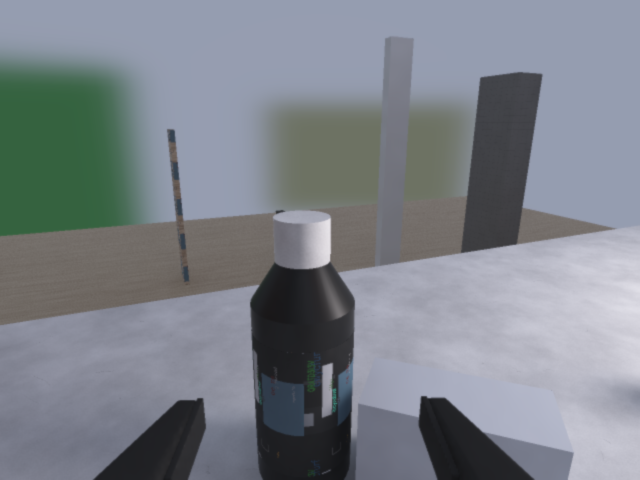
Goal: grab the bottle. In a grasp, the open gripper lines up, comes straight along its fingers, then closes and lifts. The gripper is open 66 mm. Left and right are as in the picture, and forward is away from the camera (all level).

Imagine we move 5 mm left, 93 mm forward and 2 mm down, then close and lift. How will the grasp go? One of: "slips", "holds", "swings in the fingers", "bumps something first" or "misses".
holds
